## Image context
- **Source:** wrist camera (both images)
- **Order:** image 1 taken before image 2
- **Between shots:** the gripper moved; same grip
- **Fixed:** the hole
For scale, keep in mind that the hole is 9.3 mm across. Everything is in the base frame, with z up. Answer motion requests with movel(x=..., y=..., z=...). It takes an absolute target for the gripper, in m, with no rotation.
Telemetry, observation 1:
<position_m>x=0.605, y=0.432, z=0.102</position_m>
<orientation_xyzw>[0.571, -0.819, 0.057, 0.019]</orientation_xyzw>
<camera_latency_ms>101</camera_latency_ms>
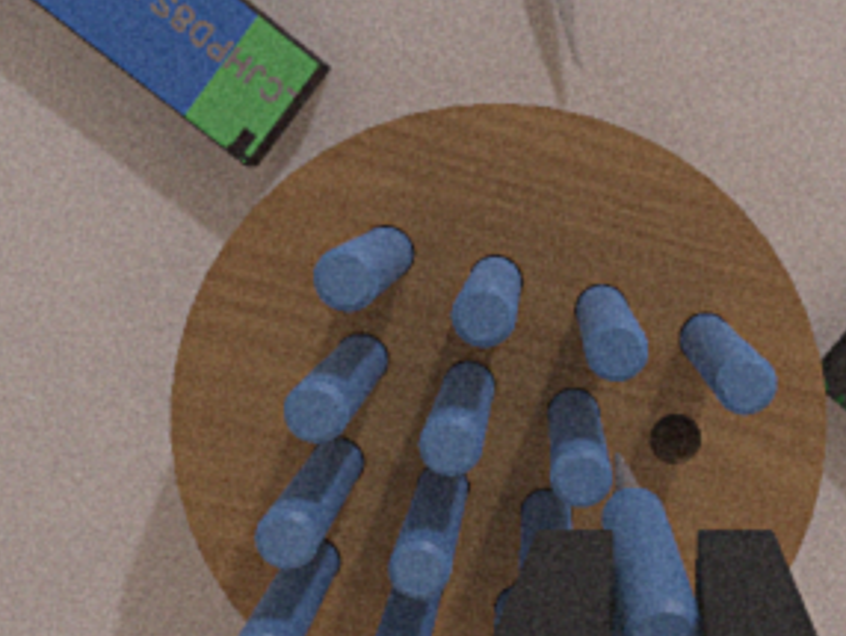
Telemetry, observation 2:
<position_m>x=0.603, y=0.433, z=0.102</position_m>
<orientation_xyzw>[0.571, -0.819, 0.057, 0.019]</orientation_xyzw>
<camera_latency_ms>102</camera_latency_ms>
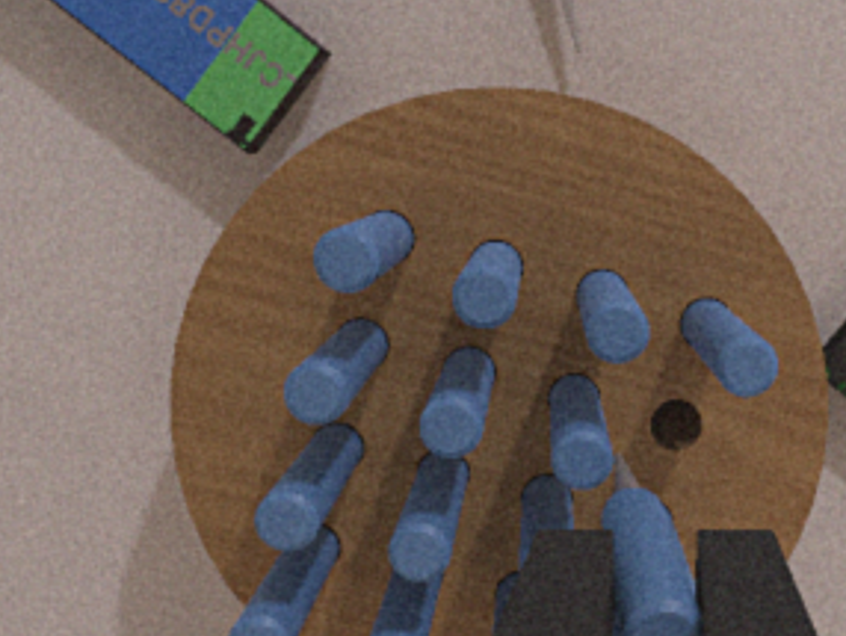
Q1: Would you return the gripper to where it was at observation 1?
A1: movel(x=0.605, y=0.432, z=0.102)

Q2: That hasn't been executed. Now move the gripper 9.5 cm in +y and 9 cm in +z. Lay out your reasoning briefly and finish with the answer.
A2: Now at x=0.603, y=0.433, z=0.102
Move by x=0.000, y=0.095, z=0.090
x: 0.603 + 0.000 = 0.603
y: 0.433 + 0.095 = 0.528
z: 0.102 + 0.090 = 0.192
Answer: movel(x=0.603, y=0.528, z=0.192)
